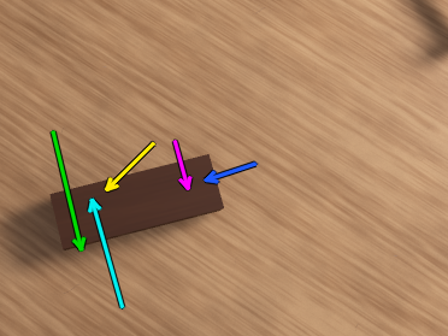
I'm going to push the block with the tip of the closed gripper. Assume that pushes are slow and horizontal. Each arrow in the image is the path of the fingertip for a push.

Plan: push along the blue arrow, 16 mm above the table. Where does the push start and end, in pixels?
From (254, 163) to (206, 180)

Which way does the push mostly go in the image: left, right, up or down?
left

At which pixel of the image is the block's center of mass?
(136, 202)

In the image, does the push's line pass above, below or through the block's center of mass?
Through it

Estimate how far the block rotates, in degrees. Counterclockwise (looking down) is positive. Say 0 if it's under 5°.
0
